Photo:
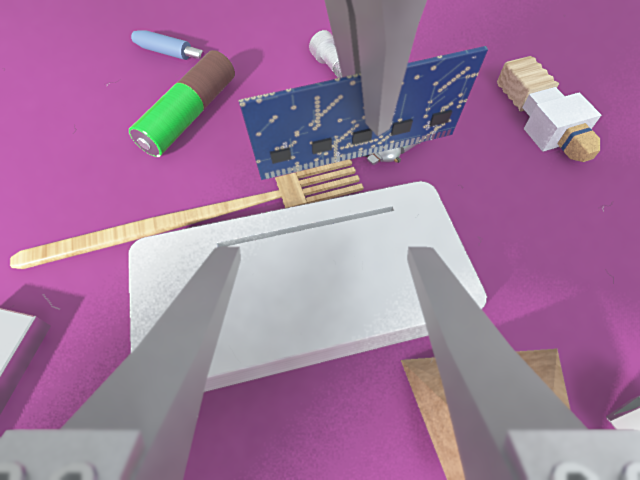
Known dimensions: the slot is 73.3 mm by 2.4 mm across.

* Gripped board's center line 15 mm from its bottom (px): [360, 129]
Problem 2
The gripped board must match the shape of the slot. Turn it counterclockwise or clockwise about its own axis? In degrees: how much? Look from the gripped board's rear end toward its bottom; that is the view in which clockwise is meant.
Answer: 1° clockwise
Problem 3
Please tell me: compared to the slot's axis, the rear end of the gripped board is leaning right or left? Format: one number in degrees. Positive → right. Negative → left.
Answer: -1
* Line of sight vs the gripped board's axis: 34°
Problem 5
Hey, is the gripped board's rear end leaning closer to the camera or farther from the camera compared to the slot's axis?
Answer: Closer
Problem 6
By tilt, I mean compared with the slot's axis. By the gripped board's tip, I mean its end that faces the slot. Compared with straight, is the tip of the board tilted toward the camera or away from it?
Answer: The tip is tilted 8° away from the camera.
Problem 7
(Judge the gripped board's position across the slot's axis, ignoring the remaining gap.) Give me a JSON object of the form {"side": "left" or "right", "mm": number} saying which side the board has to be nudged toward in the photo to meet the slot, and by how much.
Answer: {"side": "left", "mm": 18.7}
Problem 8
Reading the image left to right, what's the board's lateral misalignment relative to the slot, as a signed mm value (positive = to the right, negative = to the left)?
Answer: +18.7 mm
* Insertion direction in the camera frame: [0.00, 0.51, 0.86]
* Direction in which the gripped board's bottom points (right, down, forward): [0.01, 0.39, 0.92]
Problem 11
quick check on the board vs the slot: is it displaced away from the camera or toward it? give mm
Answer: away from the camera, 13.0 mm
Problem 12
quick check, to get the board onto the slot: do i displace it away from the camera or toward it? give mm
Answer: toward the camera, 13.0 mm
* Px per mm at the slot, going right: 2.5
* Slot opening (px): [307, 226]
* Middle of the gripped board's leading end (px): [358, 155]
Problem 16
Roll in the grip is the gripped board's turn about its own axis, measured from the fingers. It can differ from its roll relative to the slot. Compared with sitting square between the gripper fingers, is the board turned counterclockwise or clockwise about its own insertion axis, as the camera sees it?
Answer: Clockwise
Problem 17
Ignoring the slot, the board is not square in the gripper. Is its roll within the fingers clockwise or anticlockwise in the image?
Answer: Clockwise
